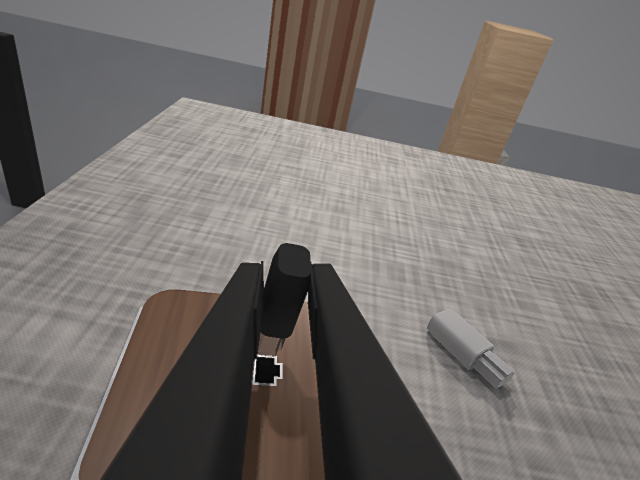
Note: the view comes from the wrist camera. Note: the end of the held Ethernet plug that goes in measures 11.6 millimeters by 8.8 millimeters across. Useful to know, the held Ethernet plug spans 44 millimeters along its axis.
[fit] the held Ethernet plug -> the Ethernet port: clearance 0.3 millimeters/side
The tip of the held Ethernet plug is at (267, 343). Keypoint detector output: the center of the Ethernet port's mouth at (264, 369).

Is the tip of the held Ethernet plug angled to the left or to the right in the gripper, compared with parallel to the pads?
Left

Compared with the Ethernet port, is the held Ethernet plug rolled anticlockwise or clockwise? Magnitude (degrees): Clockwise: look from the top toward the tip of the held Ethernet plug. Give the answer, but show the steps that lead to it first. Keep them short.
Across its tip, its midline runs from (256, 342) to (278, 345)
Matched to the Ethernet port, that would run from (256, 342) to (278, 345)
So it's rolled about 0°
So: 0°

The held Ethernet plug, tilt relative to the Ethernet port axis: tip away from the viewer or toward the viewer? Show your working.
If it were straight, the held Ethernet plug would be seen about 42° from end-on
It's seen about 39° from end-on
Its top leans 42 - 39 = 3° toward the viewer, so its tip points away from the viewer
So: Away

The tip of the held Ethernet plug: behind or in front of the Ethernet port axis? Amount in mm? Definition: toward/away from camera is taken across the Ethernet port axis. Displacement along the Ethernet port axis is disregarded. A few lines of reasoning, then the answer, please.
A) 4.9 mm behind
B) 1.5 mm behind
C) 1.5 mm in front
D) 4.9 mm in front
Tip at (267, 343), Ethernet port at (264, 369)
Gap along the axis ≈ 9.3 mm
Pushed straight in, it lands at (264, 359)
Its miss has a component of 10.1 px away from the viewer
Scale that way ≈ 2.07 px/mm
Offset = 10.1 / 2.07 = 4.9 mm
So: A

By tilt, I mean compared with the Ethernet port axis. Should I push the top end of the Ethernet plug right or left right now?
Left

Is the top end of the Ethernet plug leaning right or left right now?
Right
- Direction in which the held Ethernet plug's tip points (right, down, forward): [-0.26, 0.76, 0.59]
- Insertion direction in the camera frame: [-0.18, 0.82, 0.55]
